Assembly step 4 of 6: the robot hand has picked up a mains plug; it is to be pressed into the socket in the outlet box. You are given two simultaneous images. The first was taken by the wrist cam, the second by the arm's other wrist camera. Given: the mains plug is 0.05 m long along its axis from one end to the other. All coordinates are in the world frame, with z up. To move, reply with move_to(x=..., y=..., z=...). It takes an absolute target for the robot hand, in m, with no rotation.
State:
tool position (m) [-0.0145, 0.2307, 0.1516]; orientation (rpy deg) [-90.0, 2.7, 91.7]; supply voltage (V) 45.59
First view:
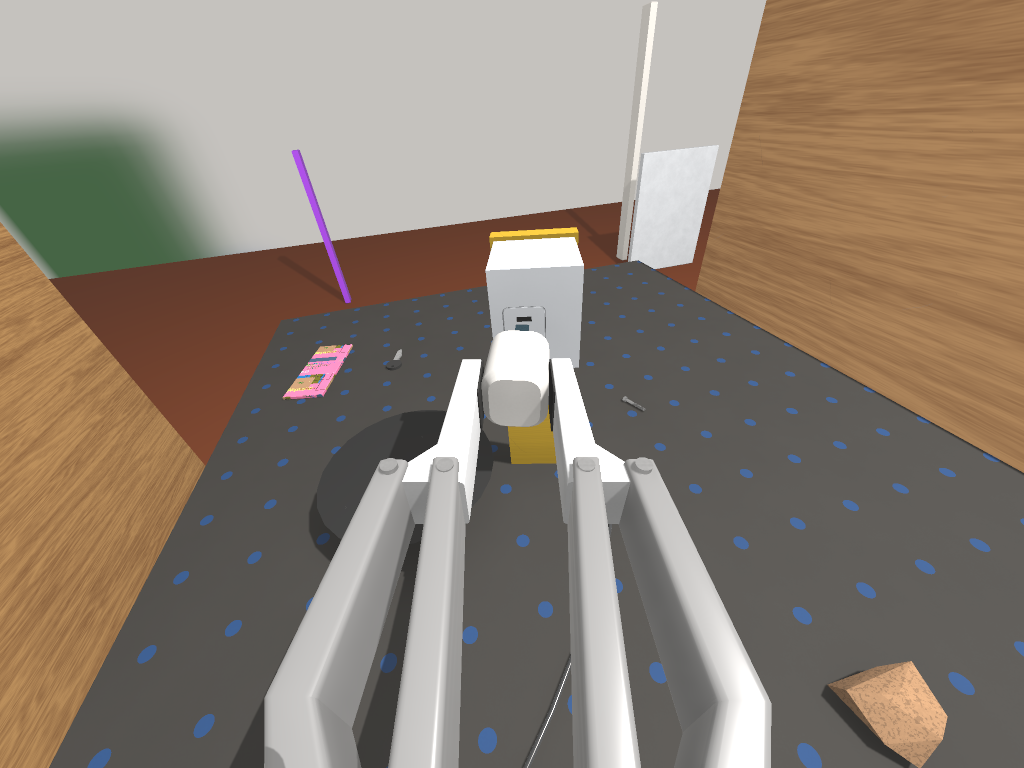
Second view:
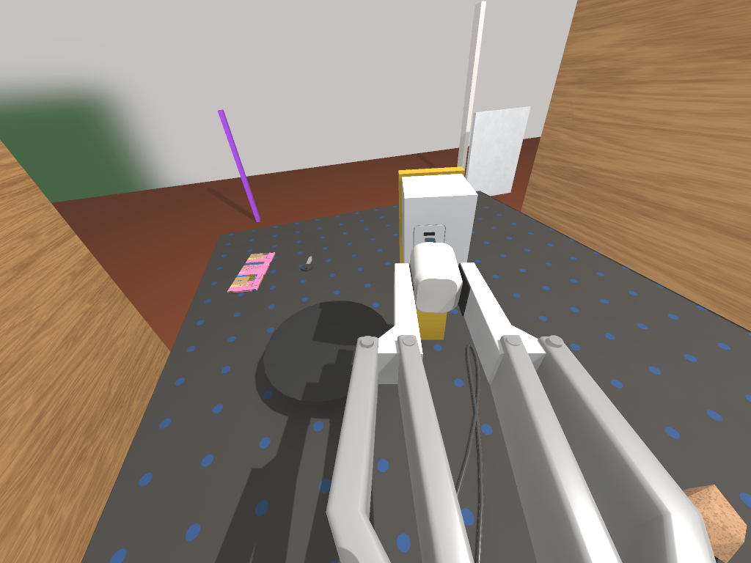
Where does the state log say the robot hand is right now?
[-0.0145, 0.2307, 0.1516]
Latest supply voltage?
45.59 V
